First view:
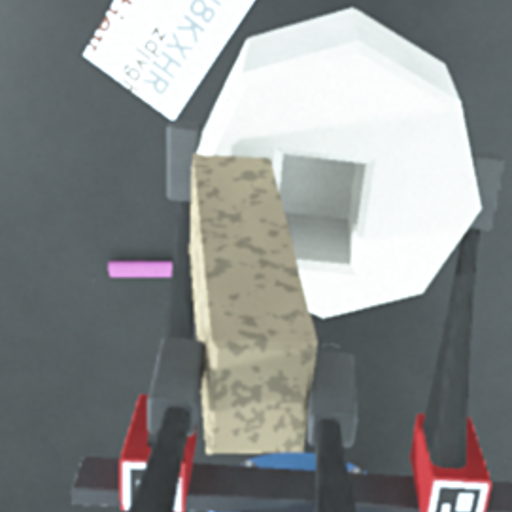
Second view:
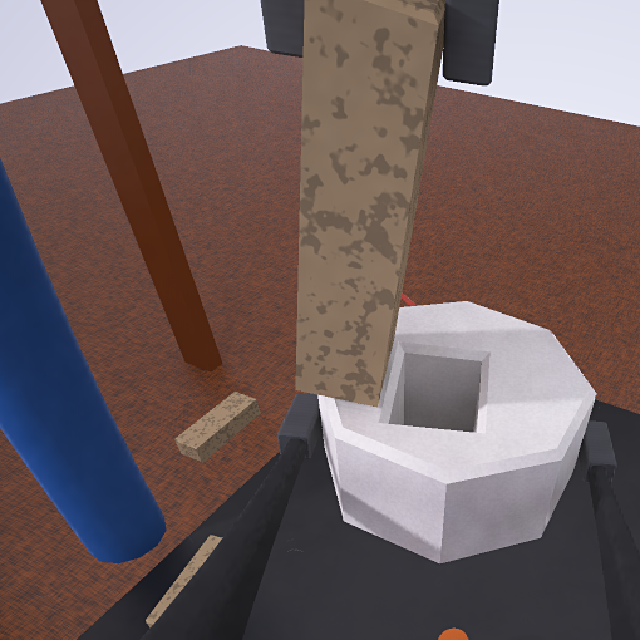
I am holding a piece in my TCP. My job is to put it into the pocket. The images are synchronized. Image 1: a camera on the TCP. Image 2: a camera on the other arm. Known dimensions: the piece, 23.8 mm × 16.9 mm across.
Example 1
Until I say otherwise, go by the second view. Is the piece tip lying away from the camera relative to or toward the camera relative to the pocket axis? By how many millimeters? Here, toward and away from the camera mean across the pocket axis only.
away, 4 mm

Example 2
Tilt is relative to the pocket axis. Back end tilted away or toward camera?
toward

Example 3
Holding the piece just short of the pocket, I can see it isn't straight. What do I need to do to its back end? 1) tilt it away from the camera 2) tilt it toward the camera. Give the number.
1

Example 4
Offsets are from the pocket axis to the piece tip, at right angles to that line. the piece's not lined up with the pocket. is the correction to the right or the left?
to the right

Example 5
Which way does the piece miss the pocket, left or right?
left

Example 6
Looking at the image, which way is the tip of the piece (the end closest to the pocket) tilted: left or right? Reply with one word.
left

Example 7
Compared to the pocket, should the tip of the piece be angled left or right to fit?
Right.
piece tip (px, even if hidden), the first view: (229, 204)
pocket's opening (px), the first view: (318, 214)
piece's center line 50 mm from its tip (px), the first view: (248, 328)
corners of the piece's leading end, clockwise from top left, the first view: (196, 156), (265, 160), (258, 248), (194, 245)
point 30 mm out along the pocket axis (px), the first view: (319, 277)
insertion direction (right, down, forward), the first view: [-0.06, -0.60, 0.80]
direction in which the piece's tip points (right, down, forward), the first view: [-0.19, -0.63, 0.75]
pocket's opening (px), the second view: (438, 384)
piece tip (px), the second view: (348, 366)
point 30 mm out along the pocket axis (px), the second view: (446, 263)
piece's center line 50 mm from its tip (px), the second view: (371, 137)
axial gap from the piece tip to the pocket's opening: 2 mm
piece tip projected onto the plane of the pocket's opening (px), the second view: (348, 371)
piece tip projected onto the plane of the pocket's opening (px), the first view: (229, 201)

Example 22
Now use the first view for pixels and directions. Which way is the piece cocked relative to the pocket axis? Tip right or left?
left
